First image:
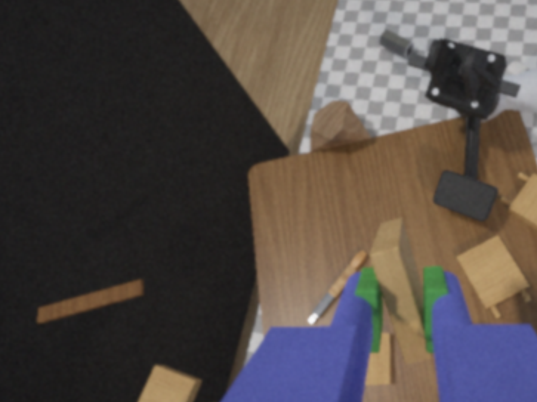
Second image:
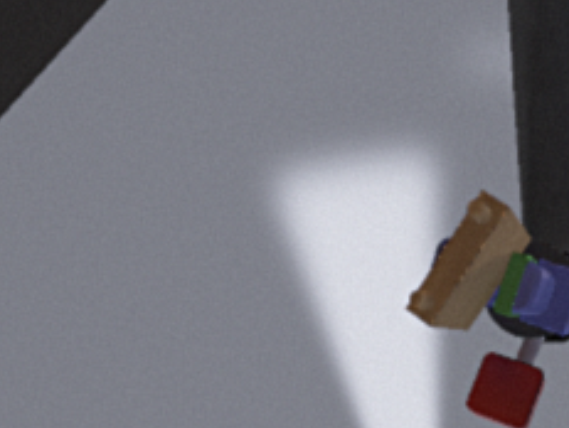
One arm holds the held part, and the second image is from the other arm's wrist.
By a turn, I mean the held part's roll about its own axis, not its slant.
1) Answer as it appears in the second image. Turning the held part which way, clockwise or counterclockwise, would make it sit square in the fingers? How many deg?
15° counterclockwise
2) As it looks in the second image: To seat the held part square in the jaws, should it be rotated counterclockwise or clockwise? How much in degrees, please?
15° counterclockwise
